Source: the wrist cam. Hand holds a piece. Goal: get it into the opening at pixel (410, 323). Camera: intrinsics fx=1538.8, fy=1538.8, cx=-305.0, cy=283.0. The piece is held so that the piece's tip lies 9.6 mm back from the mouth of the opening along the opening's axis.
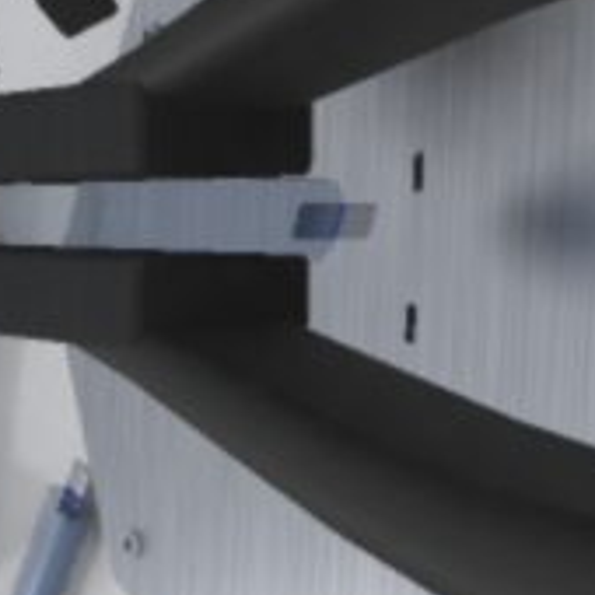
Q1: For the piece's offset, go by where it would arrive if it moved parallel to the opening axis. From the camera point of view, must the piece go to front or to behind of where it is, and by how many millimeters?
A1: To behind, 3.8 mm
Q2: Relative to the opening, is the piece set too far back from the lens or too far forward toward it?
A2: Too far forward toward the lens, 3.8 mm.
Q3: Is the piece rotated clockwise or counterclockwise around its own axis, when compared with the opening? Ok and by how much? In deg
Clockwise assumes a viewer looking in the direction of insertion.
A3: Can't tell exactly from this view: somewhere between 33° clockwise and 4° clockwise. I'd look again from closer, or from another side.
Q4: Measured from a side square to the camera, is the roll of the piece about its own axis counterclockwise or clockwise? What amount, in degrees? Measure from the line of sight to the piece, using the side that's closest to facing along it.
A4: Can't tell exactly from this view: somewhere between 31° clockwise and 2° clockwise. A closer look or another angle would help.
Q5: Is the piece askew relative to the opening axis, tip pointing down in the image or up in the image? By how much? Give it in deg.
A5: 0°
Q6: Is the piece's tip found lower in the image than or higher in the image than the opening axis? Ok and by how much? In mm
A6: Higher, 11.4 mm
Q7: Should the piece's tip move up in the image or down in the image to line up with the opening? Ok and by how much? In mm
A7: Down, 11.4 mm
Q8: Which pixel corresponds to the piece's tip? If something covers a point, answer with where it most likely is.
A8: (370,221)
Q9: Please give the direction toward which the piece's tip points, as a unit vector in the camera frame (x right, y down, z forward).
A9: [0.93, -0.01, 0.37]
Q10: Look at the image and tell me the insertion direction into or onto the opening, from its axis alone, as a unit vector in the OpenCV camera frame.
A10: [0.93, -0.01, 0.38]
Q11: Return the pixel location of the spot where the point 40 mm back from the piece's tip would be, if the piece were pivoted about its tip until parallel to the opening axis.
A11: (61,220)
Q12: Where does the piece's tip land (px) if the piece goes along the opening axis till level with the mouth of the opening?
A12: (436,221)
